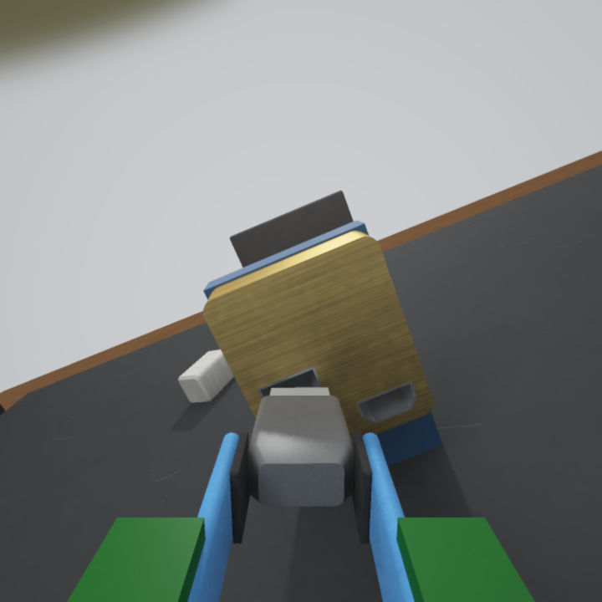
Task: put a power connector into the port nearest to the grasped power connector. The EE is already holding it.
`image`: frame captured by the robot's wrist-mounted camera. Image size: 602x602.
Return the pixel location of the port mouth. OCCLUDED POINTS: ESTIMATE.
(291, 390)

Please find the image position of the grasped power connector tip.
(299, 400)

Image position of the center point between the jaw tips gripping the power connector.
(301, 462)

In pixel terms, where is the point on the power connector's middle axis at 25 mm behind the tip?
(300, 428)

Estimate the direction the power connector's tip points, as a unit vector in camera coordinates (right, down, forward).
[-0.01, -0.08, 1.00]

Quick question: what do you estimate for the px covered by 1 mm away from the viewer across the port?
2.4

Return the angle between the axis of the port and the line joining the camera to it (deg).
29 degrees

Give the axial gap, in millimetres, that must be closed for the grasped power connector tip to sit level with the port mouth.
4.6 mm

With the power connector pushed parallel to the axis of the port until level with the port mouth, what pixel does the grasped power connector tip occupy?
(298, 393)

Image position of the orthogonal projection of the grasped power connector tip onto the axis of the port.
(292, 397)

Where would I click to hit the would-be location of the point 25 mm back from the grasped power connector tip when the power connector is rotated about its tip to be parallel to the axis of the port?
(305, 443)

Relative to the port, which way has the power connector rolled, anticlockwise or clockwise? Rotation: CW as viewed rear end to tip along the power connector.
Clockwise

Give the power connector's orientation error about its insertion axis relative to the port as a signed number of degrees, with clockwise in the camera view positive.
23°

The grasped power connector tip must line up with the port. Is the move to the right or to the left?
Left

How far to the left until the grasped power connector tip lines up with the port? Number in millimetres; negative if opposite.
2.6

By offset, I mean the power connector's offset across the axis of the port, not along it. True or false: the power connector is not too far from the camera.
False

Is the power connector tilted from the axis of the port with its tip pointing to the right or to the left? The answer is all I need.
Right

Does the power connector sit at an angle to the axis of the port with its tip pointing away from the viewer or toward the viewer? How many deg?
Away, 12 degrees

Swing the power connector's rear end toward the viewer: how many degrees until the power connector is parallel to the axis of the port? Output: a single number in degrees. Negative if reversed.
-12

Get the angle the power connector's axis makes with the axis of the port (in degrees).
12 degrees
